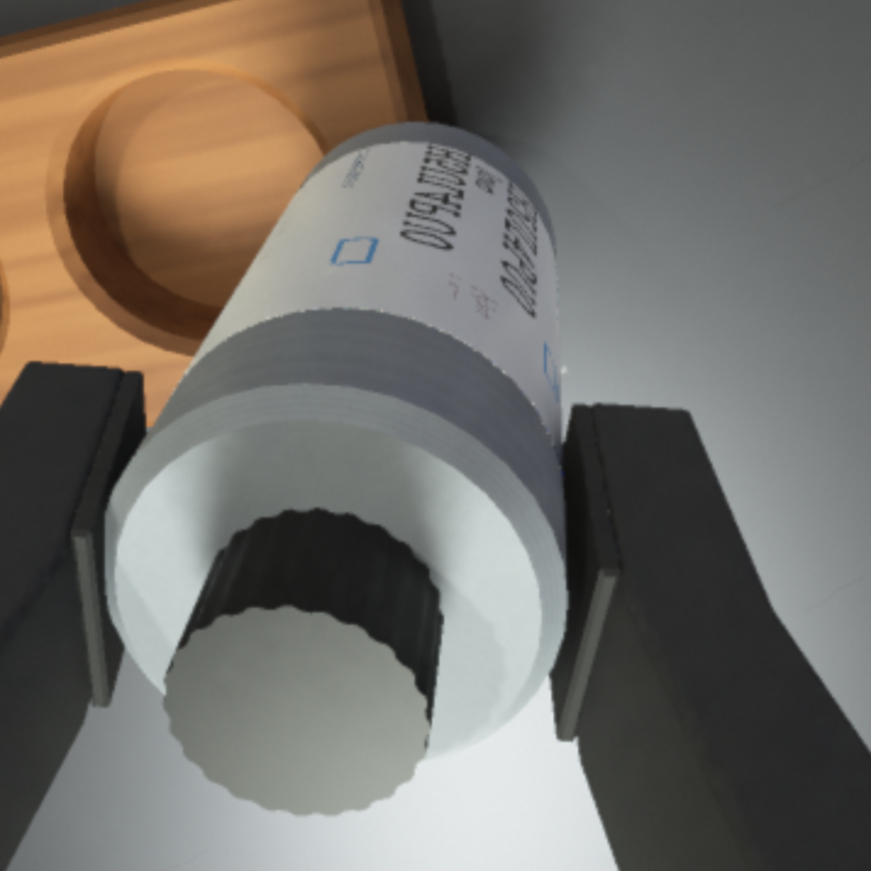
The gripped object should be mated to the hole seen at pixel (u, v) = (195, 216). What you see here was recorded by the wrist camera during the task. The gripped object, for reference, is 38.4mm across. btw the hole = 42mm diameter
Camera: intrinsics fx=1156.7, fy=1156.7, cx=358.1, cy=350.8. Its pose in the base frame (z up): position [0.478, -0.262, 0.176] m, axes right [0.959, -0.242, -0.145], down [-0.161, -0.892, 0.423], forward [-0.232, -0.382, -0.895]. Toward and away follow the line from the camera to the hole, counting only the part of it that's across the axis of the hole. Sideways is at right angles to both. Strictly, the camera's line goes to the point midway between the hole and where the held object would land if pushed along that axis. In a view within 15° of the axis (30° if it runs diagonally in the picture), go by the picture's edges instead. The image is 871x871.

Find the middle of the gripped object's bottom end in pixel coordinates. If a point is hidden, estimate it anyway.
(419, 251)
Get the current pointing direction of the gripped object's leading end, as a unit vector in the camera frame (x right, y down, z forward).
[0.14, -0.43, 0.89]
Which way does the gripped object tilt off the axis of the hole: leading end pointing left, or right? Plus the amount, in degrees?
0.4° left
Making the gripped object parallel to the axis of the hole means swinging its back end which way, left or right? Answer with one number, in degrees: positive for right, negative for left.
-0.4
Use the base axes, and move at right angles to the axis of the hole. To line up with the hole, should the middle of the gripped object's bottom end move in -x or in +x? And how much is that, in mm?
31 mm -x
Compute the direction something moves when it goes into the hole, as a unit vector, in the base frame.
[0.00, 0.00, -1.00]
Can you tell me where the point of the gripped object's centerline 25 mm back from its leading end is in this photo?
(400, 322)
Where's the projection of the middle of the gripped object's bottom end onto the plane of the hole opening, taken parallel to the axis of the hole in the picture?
(420, 247)
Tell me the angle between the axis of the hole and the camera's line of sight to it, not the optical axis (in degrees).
24.7
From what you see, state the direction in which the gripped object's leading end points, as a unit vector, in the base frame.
[0.00, 0.01, -1.00]
